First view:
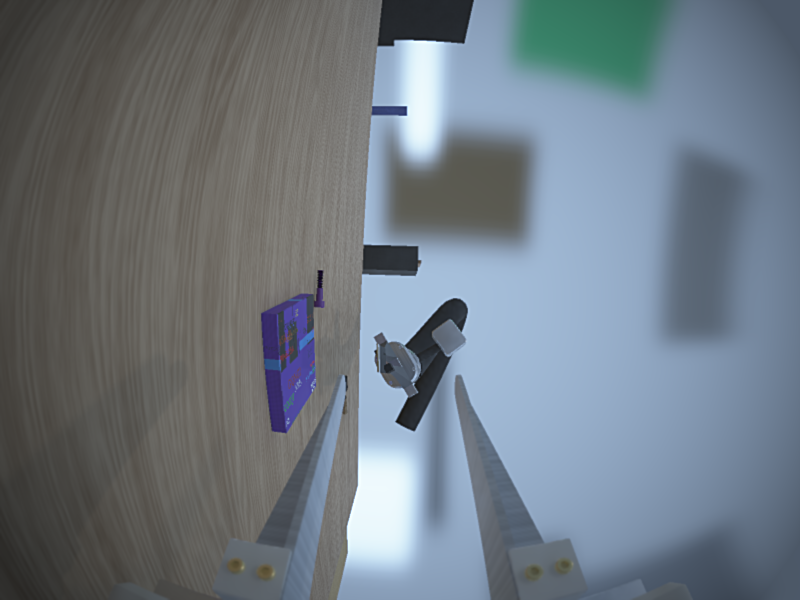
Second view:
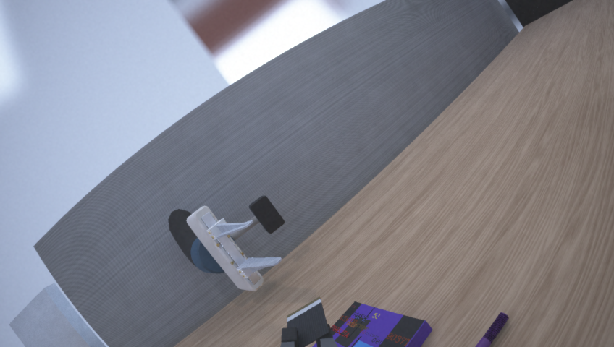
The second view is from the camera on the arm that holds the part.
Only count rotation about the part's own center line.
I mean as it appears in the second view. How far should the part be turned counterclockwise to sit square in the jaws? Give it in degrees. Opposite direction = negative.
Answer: -28
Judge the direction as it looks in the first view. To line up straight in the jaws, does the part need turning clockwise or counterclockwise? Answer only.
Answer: counterclockwise
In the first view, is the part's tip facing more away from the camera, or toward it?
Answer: toward
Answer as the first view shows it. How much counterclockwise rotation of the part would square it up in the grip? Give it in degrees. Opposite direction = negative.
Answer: 28
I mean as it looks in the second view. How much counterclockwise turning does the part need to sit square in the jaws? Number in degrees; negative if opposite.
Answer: -28
